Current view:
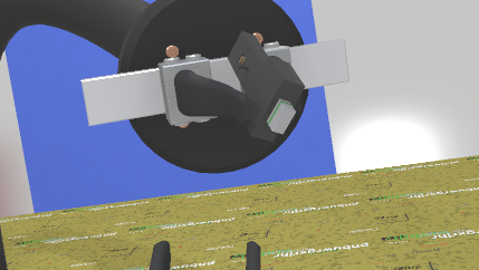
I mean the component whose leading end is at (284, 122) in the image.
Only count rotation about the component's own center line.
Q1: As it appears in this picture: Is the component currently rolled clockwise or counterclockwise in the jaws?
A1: Clockwise
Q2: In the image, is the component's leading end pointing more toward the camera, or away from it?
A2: Toward
